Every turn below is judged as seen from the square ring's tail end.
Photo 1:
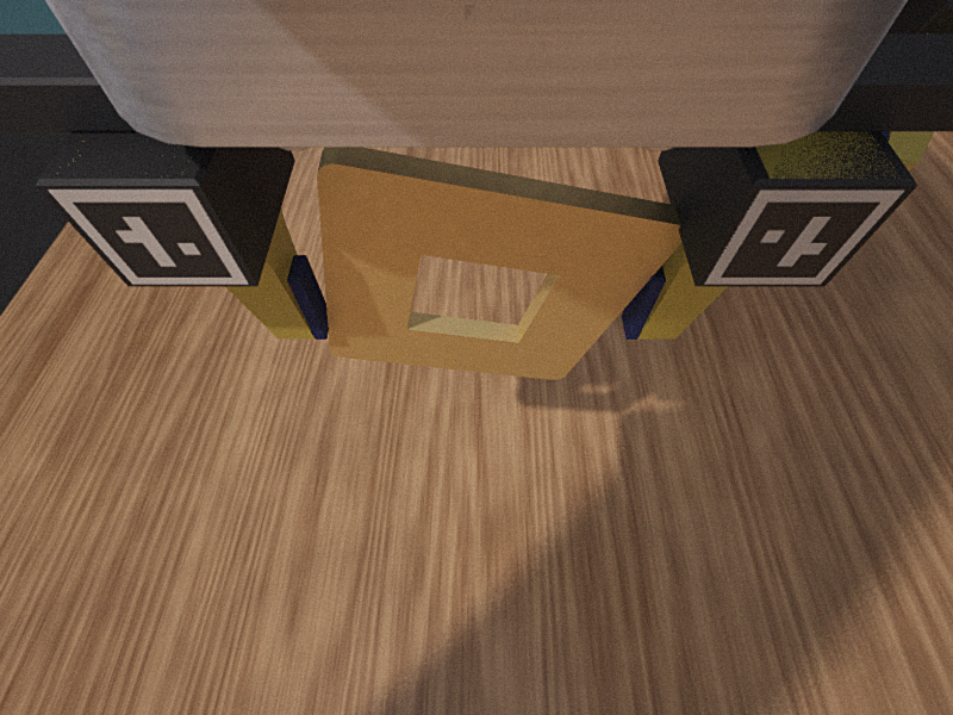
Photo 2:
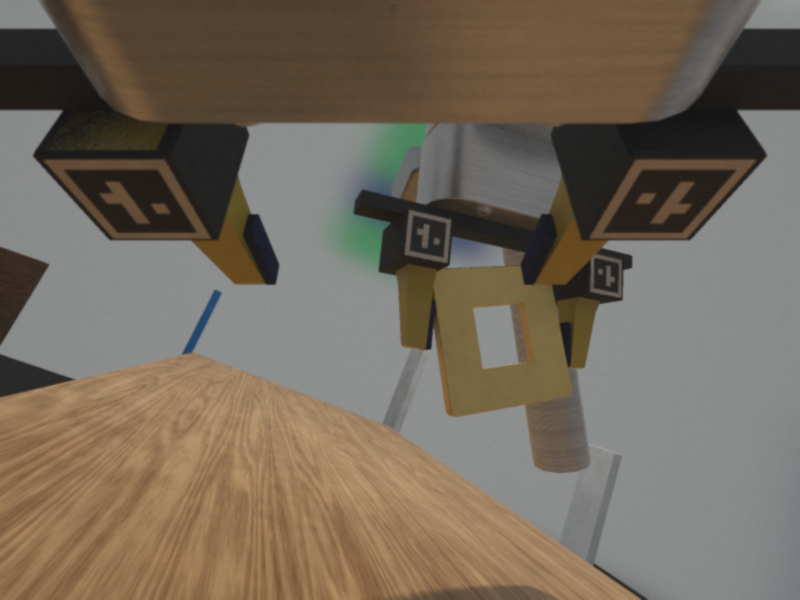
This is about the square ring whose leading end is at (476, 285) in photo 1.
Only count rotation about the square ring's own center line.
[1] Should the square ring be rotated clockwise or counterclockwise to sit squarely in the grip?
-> Counterclockwise
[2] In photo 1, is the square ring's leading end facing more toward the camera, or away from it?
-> Away
